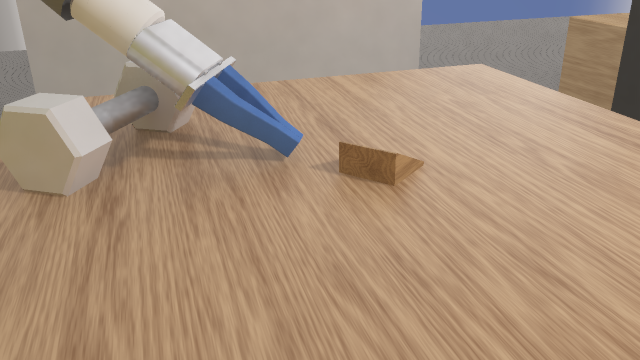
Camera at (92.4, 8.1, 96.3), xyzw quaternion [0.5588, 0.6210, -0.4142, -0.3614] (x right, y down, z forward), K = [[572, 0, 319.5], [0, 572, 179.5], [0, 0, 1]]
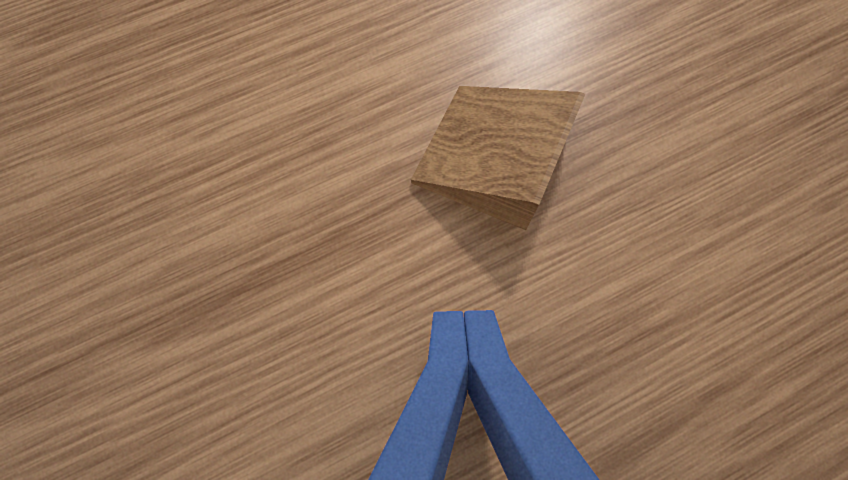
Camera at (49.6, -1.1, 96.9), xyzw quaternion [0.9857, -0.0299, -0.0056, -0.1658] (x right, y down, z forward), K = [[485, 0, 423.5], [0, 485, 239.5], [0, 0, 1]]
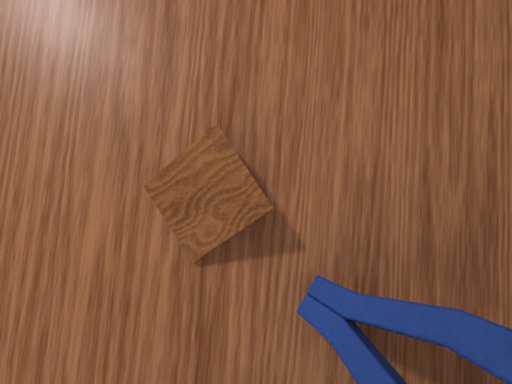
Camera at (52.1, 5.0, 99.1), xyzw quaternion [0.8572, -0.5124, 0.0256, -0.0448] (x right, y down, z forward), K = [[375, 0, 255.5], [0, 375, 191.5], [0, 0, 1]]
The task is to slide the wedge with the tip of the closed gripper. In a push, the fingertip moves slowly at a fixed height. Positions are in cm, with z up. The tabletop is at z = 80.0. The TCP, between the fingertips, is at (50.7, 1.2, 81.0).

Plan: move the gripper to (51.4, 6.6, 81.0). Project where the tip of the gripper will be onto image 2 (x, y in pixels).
(471, 179)

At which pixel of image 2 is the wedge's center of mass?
(508, 151)

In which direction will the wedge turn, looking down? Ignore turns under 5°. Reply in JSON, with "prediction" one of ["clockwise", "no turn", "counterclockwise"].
{"prediction": "clockwise"}

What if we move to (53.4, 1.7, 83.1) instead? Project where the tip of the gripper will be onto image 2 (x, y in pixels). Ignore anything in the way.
(560, 296)

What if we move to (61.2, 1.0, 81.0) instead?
(788, 315)
